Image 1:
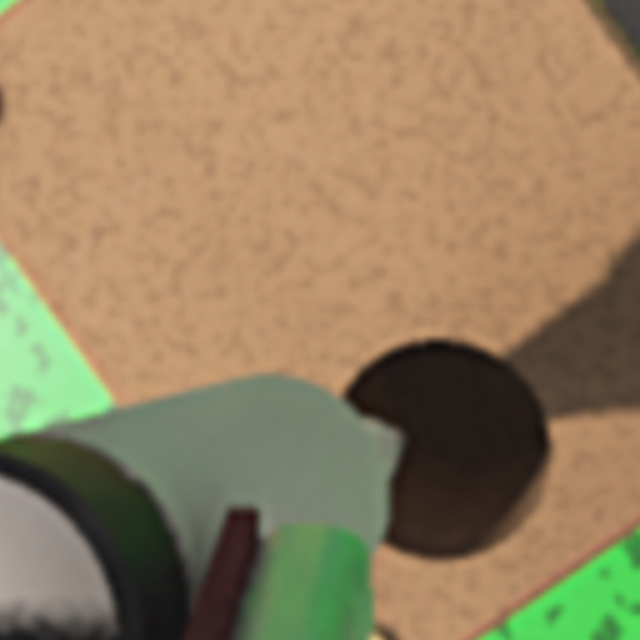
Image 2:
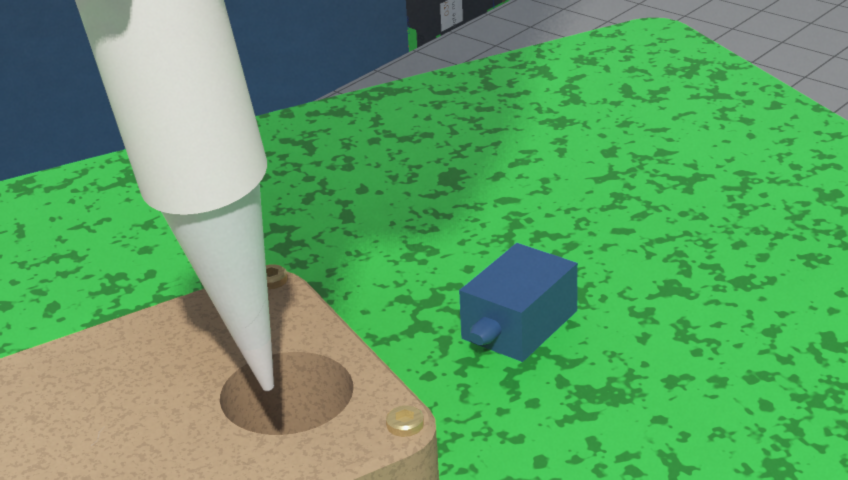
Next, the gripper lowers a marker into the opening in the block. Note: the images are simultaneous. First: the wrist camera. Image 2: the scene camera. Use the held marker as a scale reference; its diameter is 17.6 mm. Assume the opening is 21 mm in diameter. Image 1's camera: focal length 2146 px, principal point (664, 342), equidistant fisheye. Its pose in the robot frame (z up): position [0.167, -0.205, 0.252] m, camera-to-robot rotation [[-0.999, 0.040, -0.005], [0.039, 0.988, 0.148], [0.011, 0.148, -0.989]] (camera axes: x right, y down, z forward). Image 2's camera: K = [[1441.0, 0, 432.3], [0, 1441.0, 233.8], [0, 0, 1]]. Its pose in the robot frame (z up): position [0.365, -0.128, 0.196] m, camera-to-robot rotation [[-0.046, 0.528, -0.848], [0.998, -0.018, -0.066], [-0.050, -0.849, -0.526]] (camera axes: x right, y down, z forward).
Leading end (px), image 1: (393, 439)
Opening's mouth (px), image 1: (439, 450)
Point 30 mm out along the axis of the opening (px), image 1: (404, 525)
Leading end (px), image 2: (268, 386)
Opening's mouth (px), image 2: (286, 391)
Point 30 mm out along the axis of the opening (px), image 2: (265, 228)
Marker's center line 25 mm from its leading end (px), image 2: (229, 260)
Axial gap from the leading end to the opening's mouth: 3.9 mm
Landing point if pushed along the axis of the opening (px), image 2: (270, 406)
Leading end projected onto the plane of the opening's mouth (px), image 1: (398, 431)

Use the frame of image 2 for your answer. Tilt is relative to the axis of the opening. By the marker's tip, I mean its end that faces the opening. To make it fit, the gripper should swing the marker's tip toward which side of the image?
Left

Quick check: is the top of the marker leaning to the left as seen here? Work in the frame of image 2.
Yes.

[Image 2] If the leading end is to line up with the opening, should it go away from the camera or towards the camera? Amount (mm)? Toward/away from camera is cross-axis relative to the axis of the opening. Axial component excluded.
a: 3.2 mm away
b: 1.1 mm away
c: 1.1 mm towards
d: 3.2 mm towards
a

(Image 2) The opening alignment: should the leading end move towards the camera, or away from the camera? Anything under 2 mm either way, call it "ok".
Away

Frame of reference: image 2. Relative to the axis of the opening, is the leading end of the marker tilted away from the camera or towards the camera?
Away

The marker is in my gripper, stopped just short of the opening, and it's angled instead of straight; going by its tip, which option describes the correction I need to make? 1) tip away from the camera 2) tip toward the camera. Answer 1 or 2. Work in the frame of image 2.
2

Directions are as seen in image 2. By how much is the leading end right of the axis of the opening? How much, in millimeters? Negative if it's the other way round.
-2.7

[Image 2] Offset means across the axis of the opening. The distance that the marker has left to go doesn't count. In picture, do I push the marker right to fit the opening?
Yes

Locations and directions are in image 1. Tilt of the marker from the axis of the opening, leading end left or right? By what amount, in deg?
6.3 degrees right

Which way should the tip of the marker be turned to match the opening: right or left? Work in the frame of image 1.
Left
